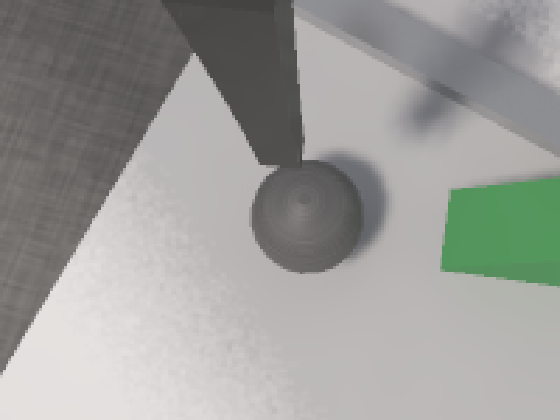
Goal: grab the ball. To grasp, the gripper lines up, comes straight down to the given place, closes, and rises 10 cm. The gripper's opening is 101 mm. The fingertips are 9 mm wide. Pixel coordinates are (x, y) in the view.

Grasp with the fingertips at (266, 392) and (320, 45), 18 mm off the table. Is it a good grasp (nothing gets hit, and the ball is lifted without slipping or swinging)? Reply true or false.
true
